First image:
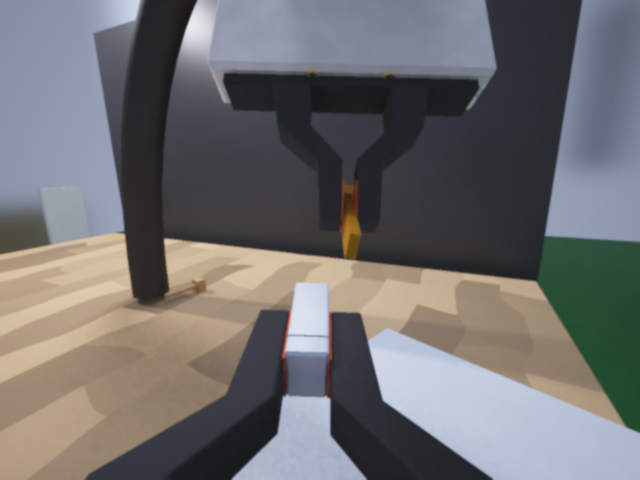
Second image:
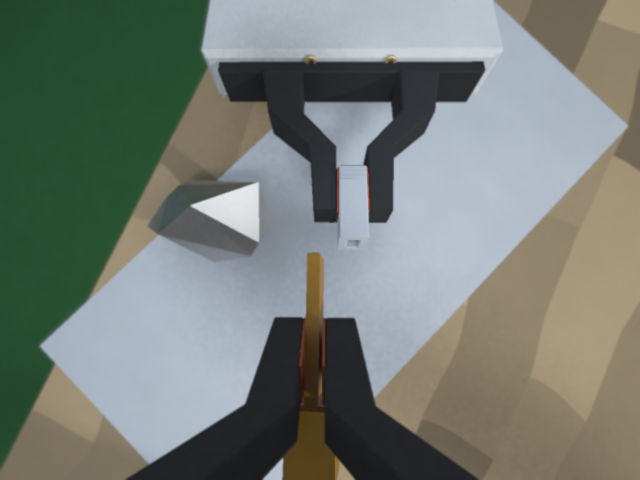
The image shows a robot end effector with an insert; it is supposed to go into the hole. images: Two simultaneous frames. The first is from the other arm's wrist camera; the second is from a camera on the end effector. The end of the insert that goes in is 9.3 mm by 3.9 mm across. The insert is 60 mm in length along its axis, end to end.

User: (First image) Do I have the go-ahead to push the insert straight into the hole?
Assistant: No. Twist the insert 7° clockwise, as seen from its rear end. Shift the insert 14.2 mm left and 16.0 mm to the far side. Then push it straight in.
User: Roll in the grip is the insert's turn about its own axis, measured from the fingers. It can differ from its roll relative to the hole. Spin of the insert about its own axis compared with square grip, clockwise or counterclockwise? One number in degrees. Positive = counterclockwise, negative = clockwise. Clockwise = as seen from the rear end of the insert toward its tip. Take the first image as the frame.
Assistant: 7
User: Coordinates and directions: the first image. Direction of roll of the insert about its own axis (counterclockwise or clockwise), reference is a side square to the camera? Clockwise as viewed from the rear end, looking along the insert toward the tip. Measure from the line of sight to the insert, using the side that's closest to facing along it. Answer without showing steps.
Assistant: Counterclockwise
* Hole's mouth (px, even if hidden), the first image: [312, 303]
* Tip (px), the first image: [352, 246]
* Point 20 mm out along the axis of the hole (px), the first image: [314, 271]
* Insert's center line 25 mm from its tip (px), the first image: [348, 220]
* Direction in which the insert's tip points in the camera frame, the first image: [-0.02, 0.41, -0.91]
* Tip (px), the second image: [315, 255]
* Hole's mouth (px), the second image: [352, 244]
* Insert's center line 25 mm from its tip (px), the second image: [314, 339]
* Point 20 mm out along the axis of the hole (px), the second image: [353, 298]
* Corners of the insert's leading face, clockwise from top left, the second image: [307, 252], [319, 252], [324, 258], [312, 259]
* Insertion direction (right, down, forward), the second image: [0.01, -0.95, 0.31]
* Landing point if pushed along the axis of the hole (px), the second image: [316, 228]
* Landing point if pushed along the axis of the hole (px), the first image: [355, 260]
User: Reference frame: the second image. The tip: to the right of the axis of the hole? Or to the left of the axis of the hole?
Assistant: Left
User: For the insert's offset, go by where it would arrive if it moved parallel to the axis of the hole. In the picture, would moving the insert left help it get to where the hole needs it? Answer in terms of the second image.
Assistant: No
